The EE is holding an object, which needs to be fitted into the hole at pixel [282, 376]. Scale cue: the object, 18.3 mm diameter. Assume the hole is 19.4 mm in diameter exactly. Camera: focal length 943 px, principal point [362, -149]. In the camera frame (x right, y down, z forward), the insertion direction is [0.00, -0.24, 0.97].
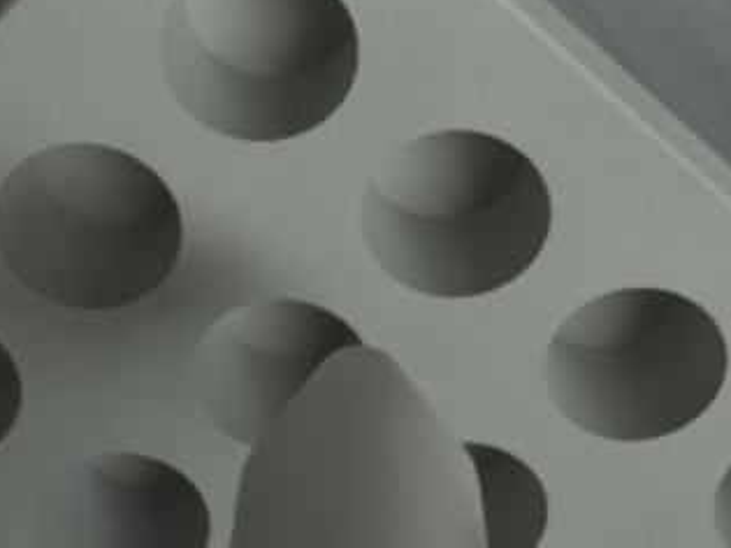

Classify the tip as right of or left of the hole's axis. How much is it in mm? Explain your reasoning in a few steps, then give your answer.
Tip at [359, 382], hole at [282, 376]
Gap along the axis ≈ 15.9 mm
Pushed straight in, it lands at [360, 261]
Its miss has a component of 70.7 px right
Scale that way ≈ 9.53 px/mm
Offset = 70.7 / 9.53 = 7.4 mm
Answer: right, 7.4 mm

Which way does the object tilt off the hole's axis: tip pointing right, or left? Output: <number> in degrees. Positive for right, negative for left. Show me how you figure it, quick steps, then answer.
Tip at [359, 382]
10 mm back along its center line: [359, 486]
If it were straight, that would be at [358, 485]
The difference has a component of 0.4 px right
At about 13.07 px/mm, that's 0.4 / 13.07 = 0.0 mm
Its back end leans asin(0.0 / 10) = 0° that way
Answer: 0

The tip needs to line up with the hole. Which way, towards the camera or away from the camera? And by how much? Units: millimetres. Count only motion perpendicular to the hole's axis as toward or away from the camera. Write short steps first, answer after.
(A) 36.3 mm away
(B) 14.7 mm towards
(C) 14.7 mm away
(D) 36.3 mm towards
Tip at [359, 382], hole at [282, 376]
Gap along the axis ≈ 15.9 mm
Pushed straight in, it lands at [360, 261]
Its miss has a component of 119.6 px towards the camera
Scale that way ≈ 8.14 px/mm
Offset = 119.6 / 8.14 = 14.7 mm
Answer: C

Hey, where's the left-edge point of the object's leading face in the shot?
[314, 380]

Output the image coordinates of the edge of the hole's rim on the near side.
[286, 299]

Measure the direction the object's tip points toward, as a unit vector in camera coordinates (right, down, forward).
[0.00, -0.25, 0.97]

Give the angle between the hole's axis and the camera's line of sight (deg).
43 degrees

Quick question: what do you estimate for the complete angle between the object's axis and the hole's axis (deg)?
1 degree
